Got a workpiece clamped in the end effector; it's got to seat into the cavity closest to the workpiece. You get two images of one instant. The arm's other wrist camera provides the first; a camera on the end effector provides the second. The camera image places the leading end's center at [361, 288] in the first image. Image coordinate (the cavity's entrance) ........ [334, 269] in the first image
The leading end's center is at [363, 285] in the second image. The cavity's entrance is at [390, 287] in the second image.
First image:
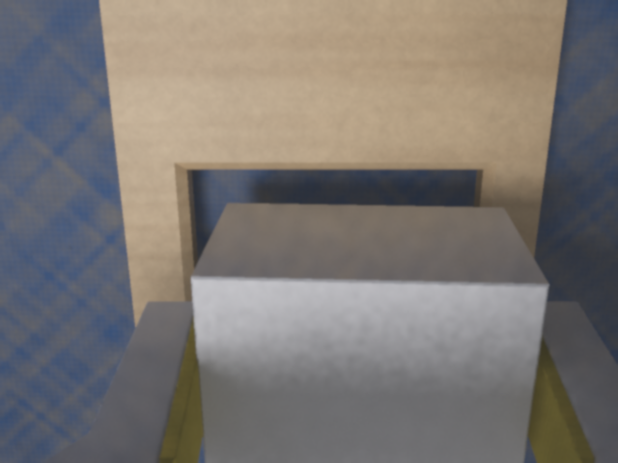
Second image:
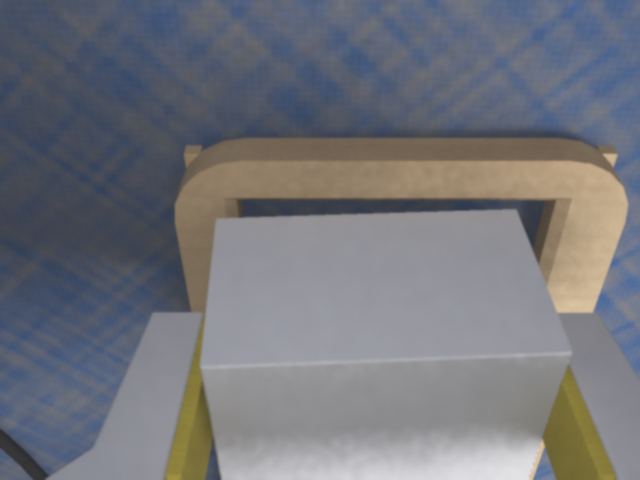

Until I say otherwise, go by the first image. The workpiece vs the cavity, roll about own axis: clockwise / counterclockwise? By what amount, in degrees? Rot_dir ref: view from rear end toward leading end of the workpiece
0°
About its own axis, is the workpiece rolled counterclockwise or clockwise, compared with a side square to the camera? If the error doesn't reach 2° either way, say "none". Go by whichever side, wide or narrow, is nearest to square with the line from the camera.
clockwise
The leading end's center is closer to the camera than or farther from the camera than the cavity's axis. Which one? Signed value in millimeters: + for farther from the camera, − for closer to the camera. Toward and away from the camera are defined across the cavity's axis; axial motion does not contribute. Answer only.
3.8
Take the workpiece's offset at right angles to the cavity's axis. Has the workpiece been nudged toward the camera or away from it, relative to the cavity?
Away from it
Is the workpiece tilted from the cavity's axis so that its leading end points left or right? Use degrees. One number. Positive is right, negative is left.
3
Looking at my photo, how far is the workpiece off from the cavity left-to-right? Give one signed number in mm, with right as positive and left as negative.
+5.3 mm
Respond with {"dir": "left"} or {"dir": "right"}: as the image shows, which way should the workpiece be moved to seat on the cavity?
{"dir": "left"}
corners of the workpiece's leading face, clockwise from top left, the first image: [227, 202], [503, 207], [485, 368], [235, 361]
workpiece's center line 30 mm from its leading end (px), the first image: [364, 370]
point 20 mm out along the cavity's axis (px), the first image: [336, 315]
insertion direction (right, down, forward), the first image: [0.00, -0.37, 0.93]
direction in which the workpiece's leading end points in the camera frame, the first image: [0.05, -0.37, 0.93]
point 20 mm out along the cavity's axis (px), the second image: [398, 366]
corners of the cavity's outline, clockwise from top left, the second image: [235, 206], [559, 206], [518, 354], [251, 354]
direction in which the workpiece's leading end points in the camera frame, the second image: [-0.05, -0.65, 0.76]
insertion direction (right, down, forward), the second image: [0.00, -0.66, 0.75]
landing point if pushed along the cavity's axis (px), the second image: [363, 276]
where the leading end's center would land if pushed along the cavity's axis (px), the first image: [361, 283]
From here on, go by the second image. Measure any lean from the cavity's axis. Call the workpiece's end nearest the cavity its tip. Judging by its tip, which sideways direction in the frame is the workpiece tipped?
Left
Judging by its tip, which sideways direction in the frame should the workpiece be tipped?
Right
